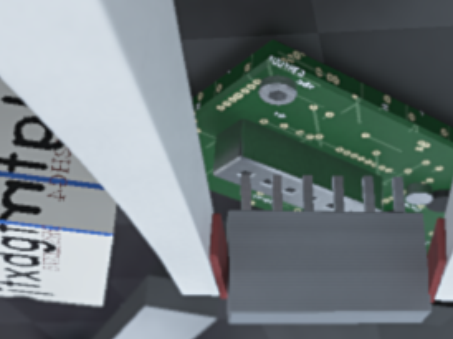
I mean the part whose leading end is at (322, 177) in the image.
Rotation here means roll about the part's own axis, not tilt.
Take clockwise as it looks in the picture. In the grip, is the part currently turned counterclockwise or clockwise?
Clockwise
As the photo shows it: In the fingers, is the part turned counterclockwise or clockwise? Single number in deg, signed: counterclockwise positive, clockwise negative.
-9
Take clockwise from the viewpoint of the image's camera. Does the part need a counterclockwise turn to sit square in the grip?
Yes
